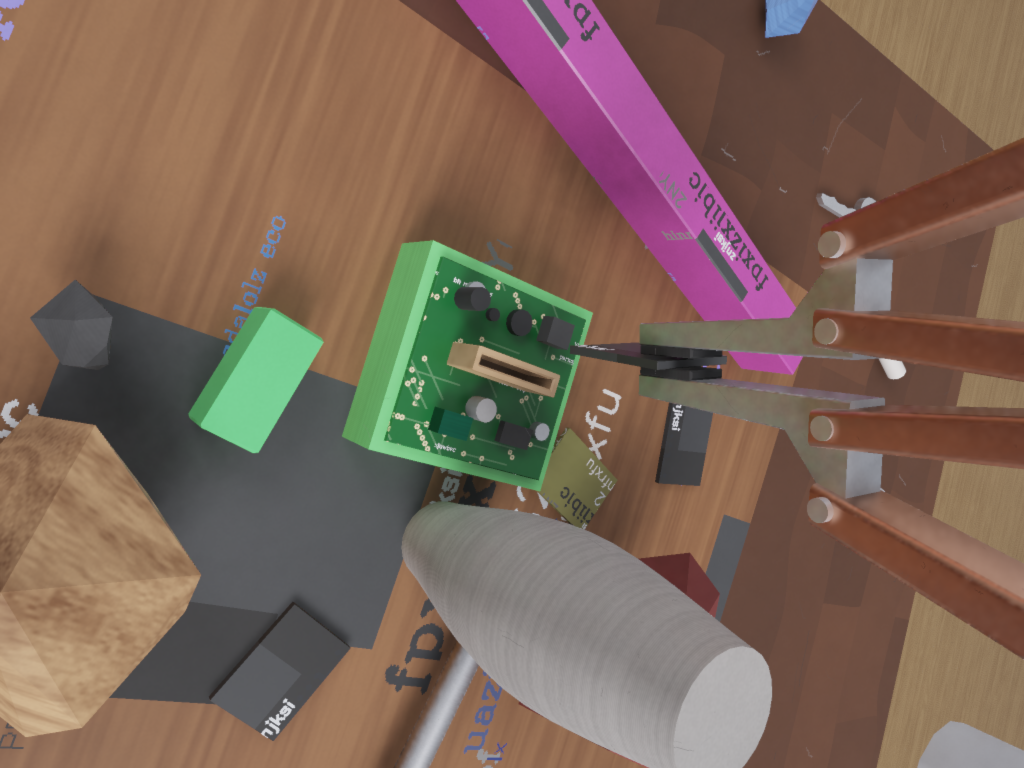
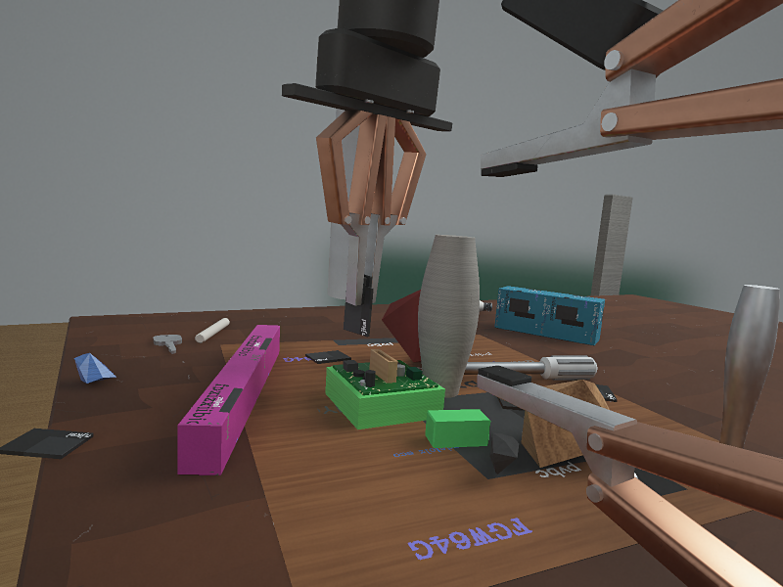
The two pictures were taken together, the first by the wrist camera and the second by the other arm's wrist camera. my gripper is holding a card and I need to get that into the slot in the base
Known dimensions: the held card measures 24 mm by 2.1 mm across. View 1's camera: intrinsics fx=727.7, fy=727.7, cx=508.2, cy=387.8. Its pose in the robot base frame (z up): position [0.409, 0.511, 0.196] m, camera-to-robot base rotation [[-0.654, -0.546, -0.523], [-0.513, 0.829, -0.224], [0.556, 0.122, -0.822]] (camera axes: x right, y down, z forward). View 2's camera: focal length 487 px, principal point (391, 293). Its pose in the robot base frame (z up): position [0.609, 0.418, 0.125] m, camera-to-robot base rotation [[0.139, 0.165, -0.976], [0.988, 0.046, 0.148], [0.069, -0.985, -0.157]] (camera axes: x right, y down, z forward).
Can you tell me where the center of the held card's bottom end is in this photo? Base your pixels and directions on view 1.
(603, 347)
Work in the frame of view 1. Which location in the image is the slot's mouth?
(518, 372)
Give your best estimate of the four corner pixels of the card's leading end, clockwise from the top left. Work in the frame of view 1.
(569, 345), (636, 342), (635, 349), (569, 353)
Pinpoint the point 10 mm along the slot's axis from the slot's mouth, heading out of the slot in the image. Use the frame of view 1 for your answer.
(540, 376)
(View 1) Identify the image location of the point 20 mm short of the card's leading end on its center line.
(657, 356)
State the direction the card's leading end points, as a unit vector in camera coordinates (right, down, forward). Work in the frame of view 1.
[-0.56, -0.16, 0.81]
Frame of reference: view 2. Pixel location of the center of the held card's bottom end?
(356, 333)
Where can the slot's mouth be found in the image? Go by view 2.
(383, 355)
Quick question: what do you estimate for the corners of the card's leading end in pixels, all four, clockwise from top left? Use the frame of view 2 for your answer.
(343, 329), (345, 329), (369, 336), (367, 337)
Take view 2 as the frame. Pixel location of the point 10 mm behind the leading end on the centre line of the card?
(357, 318)
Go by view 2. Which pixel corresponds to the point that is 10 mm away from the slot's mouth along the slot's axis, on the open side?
(384, 340)
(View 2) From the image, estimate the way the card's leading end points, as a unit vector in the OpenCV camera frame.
[-0.09, 0.99, 0.13]
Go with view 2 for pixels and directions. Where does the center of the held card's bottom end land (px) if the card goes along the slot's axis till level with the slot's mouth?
(355, 349)
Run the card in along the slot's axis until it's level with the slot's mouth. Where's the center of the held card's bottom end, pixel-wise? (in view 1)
(577, 344)
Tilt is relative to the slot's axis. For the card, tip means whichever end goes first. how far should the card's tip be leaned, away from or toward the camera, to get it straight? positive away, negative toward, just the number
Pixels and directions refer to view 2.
+2°
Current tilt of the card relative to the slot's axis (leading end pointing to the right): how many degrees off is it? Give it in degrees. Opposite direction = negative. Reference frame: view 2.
-1
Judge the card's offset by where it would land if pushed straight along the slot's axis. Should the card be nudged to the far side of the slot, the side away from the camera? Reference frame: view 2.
No
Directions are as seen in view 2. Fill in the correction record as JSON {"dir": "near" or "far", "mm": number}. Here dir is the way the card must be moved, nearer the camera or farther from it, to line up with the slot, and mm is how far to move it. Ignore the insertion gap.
{"dir": "near", "mm": 10}
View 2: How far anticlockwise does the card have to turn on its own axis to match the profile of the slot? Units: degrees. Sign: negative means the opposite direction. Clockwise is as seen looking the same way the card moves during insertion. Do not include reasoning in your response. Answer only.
-20
